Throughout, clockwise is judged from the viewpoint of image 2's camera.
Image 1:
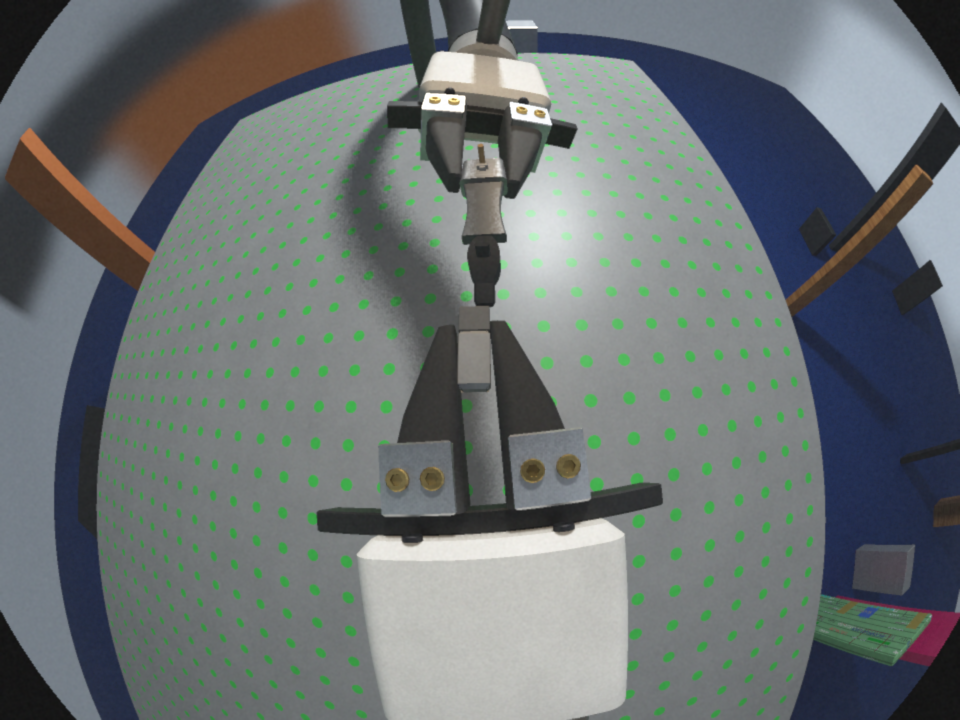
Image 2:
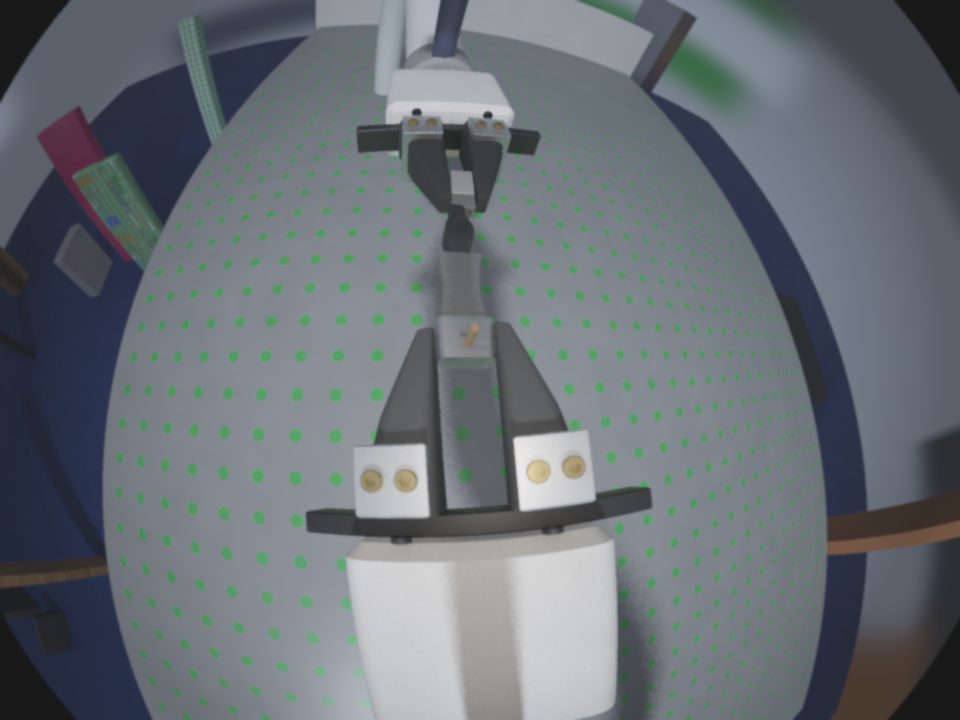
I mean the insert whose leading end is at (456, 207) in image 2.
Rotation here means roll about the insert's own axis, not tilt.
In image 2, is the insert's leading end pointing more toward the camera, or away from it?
Away
